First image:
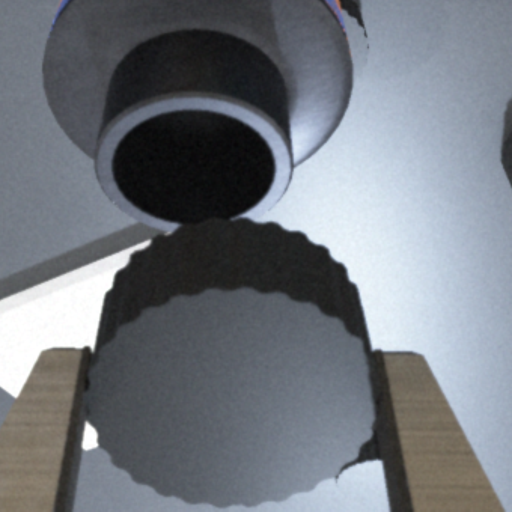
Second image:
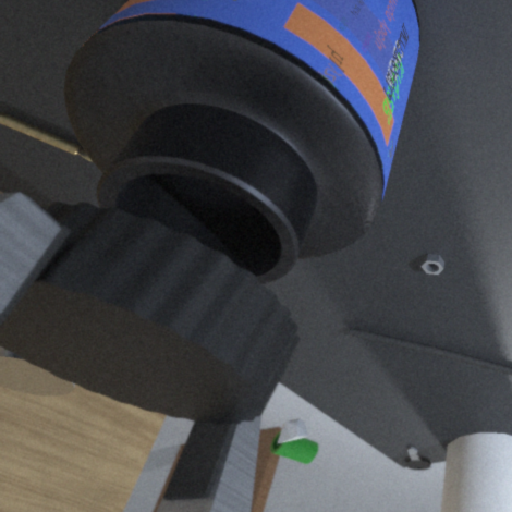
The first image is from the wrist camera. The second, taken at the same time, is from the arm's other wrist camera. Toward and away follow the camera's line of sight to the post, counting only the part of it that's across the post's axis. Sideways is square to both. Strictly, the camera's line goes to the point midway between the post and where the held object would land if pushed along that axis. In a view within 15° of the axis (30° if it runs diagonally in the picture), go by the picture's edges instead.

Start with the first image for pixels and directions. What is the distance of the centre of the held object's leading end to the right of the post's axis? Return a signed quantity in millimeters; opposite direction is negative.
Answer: 7.1
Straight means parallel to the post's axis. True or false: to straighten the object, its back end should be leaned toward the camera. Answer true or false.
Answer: false
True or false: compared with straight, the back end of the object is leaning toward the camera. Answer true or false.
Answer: true
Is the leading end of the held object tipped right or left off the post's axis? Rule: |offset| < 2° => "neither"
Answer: neither
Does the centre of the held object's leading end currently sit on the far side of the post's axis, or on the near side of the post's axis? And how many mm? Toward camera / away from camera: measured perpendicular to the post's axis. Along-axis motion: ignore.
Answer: 8.4 mm to the far side
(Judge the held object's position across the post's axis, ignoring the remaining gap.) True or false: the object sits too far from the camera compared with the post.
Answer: True
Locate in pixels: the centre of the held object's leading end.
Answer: x=232, y=325
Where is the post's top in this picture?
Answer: x=194, y=170
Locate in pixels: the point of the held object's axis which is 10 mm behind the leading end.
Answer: x=232, y=381
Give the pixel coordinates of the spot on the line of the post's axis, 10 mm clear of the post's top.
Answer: x=191, y=215
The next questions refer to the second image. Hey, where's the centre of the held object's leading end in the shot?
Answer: x=173, y=296
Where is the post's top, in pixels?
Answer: x=203, y=232
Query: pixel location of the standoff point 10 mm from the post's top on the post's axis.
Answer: x=184, y=267
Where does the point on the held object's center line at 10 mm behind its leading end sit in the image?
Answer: x=137, y=344
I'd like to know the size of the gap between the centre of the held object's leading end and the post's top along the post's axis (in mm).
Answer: 24.1
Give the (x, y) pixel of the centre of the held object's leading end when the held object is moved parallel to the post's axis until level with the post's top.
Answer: x=222, y=203
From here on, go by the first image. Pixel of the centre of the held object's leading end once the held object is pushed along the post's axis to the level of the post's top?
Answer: x=231, y=201
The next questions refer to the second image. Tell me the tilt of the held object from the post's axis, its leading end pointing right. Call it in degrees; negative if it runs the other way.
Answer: 8
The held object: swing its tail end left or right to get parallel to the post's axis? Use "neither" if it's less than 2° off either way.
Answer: right
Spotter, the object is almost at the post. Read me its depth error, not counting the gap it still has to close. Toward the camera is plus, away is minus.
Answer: +11.0 mm
